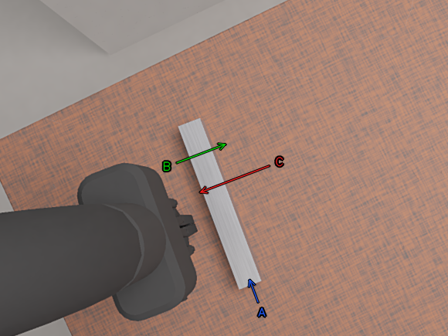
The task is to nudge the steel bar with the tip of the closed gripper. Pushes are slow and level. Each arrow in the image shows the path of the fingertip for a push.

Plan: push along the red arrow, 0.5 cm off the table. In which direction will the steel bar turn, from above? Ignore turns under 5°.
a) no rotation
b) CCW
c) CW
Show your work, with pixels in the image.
The push goes from [269, 165] to [200, 192].
In the image, it goes mostly left.
The center of mass is at [221, 202].
The push's line passes above the center of mass.
Pushing left, above the center of mass, turns it counterclockwise.
Answer: b
